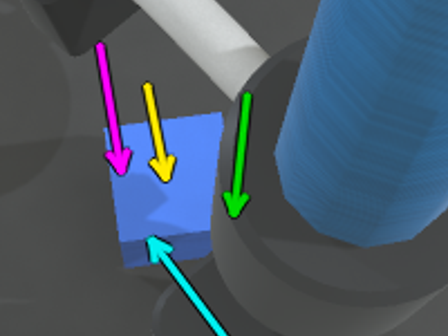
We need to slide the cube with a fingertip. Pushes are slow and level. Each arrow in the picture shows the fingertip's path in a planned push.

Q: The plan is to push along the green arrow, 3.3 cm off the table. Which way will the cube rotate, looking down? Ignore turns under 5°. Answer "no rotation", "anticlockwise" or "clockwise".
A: clockwise
